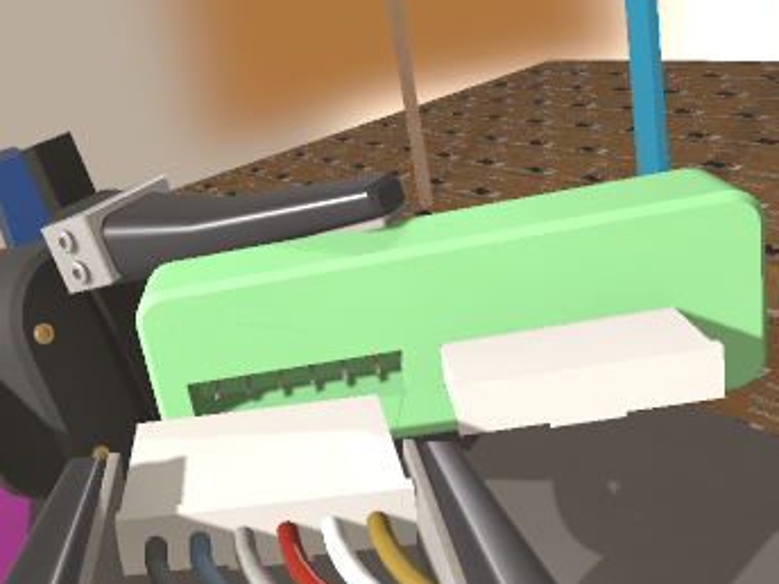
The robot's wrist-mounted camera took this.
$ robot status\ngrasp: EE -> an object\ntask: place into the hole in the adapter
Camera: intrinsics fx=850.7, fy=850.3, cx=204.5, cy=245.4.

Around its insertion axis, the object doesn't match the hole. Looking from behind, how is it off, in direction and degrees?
Clockwise by 4°
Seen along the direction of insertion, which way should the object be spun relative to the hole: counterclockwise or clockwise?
It should be spun counterclockwise.
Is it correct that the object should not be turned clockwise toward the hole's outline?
Yes
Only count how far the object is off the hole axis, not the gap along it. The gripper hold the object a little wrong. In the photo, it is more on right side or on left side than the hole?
Left side
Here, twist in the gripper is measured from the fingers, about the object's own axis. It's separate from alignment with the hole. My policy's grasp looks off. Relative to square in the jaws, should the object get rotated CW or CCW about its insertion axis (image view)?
CW
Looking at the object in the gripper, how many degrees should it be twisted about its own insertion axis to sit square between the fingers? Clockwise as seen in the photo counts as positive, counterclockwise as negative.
5°
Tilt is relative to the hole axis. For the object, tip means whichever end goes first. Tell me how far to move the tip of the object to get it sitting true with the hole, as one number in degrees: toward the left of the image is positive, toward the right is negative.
-3°
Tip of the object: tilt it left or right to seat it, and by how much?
Right by 3°
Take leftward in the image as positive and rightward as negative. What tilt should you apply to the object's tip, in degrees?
-3°
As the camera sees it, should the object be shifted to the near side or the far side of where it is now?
the far side
